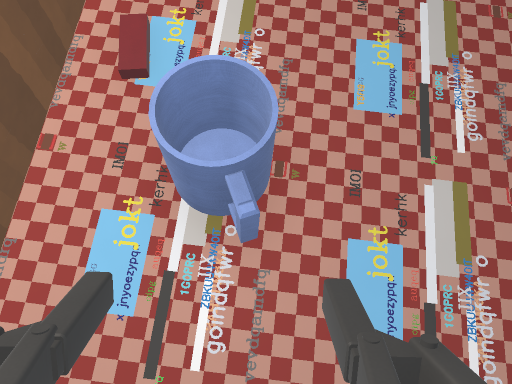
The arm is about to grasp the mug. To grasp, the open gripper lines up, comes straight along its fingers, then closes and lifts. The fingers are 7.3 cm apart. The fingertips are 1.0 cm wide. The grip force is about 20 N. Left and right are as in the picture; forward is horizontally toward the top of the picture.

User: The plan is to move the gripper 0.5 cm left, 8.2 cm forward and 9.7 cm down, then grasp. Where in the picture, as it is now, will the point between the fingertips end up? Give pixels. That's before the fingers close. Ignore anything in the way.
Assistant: (222, 180)

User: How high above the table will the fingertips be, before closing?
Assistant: 5.5 cm

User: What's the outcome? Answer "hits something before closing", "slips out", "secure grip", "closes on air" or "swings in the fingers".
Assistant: secure grip
